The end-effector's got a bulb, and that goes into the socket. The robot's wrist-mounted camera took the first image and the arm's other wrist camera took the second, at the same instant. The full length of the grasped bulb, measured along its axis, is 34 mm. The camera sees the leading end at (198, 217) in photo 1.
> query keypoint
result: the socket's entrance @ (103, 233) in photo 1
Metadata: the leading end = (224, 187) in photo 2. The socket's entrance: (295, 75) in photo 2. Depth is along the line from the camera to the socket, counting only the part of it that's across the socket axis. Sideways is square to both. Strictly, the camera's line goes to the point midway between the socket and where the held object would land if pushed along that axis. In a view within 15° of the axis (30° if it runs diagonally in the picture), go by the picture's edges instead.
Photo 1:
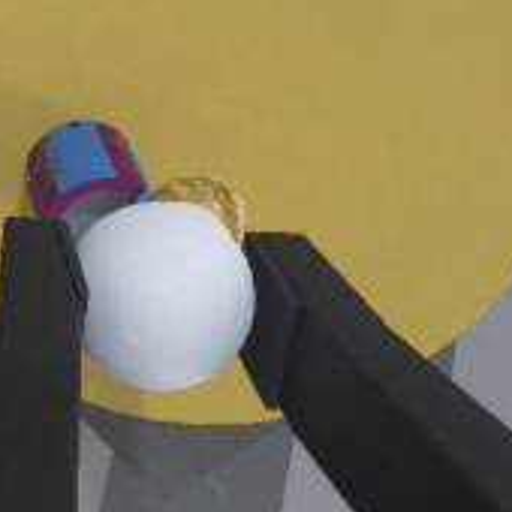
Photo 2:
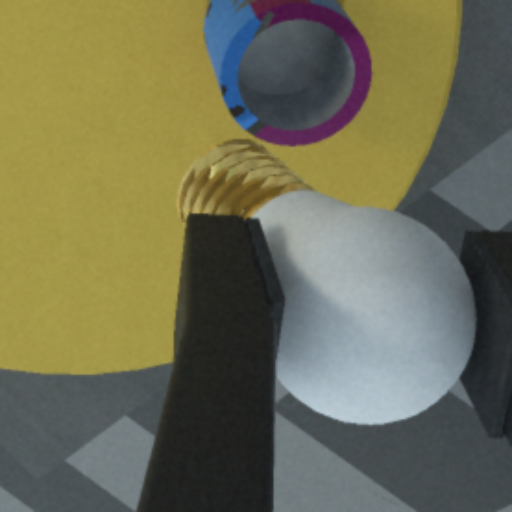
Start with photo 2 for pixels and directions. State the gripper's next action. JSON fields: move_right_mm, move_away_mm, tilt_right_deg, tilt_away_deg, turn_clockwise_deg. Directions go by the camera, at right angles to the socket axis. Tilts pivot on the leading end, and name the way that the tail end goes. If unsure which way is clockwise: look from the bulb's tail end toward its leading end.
{"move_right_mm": 11.3, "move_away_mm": -4.5, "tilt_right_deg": -20, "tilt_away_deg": -16, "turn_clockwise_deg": 0}
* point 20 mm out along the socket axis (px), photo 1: (134, 316)
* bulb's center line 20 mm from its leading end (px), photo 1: (165, 279)
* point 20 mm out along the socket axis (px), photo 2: (329, 141)
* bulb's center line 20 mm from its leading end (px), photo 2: (334, 288)
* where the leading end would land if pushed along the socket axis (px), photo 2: (212, 147)
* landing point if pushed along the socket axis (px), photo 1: (175, 175)
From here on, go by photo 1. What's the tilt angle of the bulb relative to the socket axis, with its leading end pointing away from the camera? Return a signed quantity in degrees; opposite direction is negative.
17
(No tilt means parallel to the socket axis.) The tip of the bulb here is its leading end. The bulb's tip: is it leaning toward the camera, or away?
away
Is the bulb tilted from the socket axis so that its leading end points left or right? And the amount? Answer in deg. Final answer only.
right, 19°
